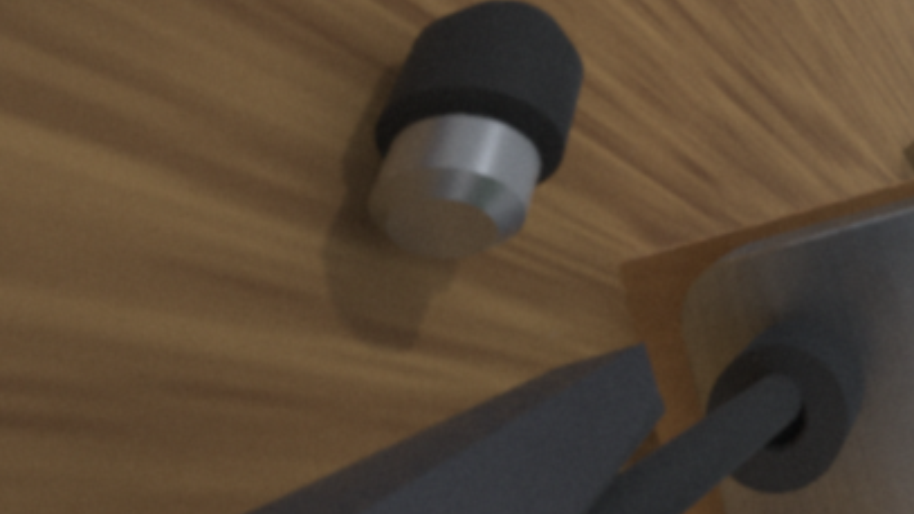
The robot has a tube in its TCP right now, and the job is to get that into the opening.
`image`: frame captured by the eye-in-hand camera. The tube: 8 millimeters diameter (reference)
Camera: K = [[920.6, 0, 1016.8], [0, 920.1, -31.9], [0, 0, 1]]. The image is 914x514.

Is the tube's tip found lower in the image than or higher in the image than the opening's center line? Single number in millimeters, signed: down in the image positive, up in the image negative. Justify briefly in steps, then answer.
Tip at (776, 400), opening at (776, 418)
Gap along the axis ≈ 0.7 mm
Pushed straight in, it lands at (778, 398)
Its miss has a component of 20.4 px up in the image
Scale that way ≈ 6.4 px/mm
Offset = 20.4 / 6.4 = 3.2 mm
So: -3.2
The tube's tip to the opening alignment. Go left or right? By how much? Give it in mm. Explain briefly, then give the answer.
Tip at (776, 400), opening at (776, 418)
Gap along the axis ≈ 0.7 mm
Pushed straight in, it lands at (778, 398)
Its miss has a component of 1.7 px right
Scale that way ≈ 6.12 px/mm
Offset = 1.7 / 6.12 = 0.3 mm
So: left, 0.3 mm
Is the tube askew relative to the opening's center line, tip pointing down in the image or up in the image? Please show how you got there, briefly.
Tip at (776, 400)
30 mm back along its center line: (704, 454)
If it were straight, that would be at (711, 487)
The difference has a component of 32.1 px up in the image
At about 8.06 px/mm, that's 32.1 / 8.06 = 4.0 mm
Its back end leans asin(4.0 / 30) = 8° that way, so its tip points down in the image
So: down
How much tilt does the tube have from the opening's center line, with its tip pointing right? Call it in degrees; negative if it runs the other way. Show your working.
Tip at (776, 400)
30 mm back along its center line: (704, 454)
If it were straight, that would be at (711, 487)
The difference has a component of 8.1 px left
At about 7.65 px/mm, that's 8.1 / 7.65 = 1.1 mm
Its back end leans asin(1.1 / 30) = 2° that way, so its tip points right
So: 2
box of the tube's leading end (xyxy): [752, 374, 801, 426]
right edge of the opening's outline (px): (804, 419)
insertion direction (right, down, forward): [0.02, 0.09, 1.00]
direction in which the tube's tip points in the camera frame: [0.06, 0.22, 0.97]
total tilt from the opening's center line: 8°
